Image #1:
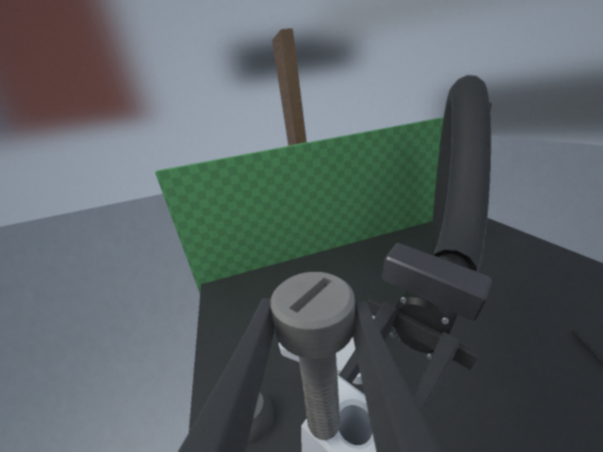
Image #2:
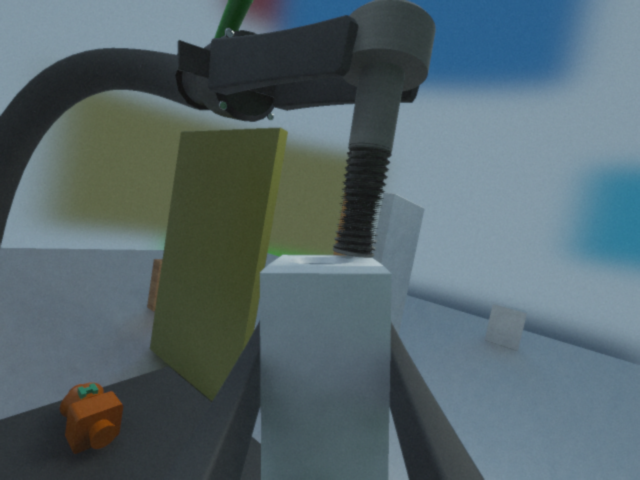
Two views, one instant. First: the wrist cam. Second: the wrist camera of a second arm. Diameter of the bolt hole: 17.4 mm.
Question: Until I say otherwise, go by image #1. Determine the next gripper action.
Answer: Tilt the grasped screw's tail end 6° right and 6° to the near side, pivoting on its tip. Move the grasped screw 14.7 mm right and 4.8 mm to the far side. Then push it straight in.
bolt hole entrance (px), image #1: [355, 422]
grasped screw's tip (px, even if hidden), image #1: [323, 422]
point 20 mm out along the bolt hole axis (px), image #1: [359, 401]
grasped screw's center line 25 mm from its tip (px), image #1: [320, 389]
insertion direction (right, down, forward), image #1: [0.01, 0.84, 0.54]
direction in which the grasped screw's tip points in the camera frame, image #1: [0.09, 0.90, 0.42]
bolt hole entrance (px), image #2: [321, 260]
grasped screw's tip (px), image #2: [353, 253]
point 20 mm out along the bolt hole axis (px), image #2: [321, 199]
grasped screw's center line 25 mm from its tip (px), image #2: [364, 185]
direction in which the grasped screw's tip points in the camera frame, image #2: [-0.15, 0.98, 0.10]
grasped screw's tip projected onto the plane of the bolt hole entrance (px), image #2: [353, 257]
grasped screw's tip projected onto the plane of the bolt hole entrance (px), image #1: [323, 424]
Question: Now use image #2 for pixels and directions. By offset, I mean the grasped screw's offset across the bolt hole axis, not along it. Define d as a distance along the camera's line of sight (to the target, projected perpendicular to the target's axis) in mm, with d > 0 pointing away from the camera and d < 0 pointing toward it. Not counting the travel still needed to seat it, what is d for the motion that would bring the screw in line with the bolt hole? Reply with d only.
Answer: -10.8
